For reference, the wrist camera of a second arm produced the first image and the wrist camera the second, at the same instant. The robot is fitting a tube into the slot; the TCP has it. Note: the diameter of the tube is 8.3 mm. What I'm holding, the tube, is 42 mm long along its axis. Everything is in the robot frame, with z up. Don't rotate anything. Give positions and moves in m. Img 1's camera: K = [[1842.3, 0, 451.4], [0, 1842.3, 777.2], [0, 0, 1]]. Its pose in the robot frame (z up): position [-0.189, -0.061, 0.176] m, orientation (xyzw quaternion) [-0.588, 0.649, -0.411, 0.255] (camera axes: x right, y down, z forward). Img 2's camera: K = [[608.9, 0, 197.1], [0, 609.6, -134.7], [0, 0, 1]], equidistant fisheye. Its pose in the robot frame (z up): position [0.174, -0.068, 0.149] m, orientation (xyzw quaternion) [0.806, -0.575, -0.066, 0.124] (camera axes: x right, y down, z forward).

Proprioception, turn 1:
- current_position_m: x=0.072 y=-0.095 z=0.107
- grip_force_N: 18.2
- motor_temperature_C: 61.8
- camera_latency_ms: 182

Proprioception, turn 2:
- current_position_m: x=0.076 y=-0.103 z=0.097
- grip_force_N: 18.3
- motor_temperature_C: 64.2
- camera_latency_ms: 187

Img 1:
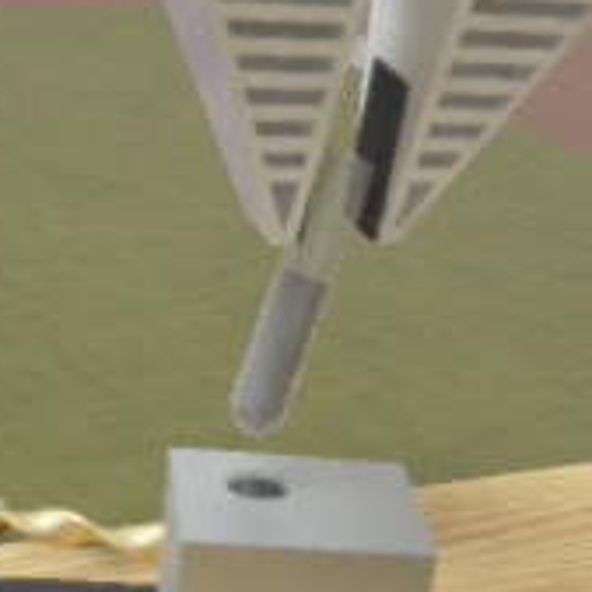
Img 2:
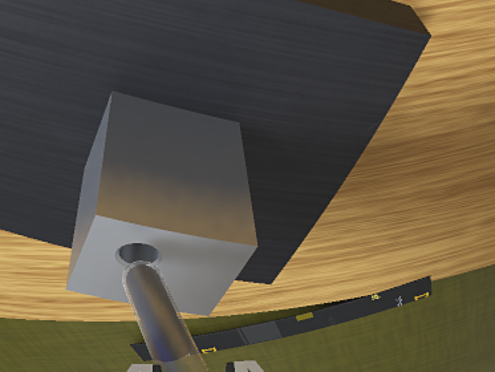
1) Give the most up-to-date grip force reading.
18.3 N
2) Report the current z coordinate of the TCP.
0.097 m
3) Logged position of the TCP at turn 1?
x=0.072 y=-0.095 z=0.107
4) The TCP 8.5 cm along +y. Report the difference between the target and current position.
x=0.000 y=0.085 z=0.000
